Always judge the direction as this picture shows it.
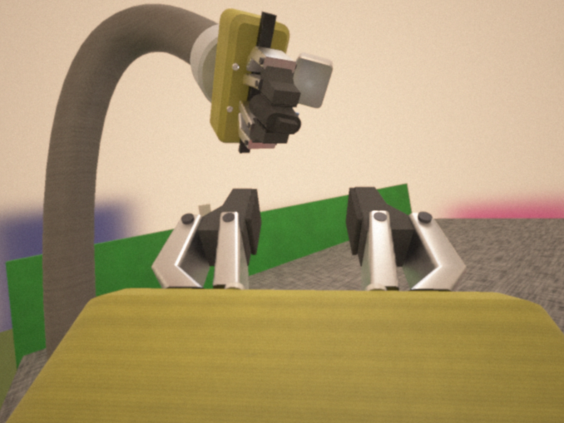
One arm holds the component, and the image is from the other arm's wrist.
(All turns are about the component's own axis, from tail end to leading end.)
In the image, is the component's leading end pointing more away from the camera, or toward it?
toward
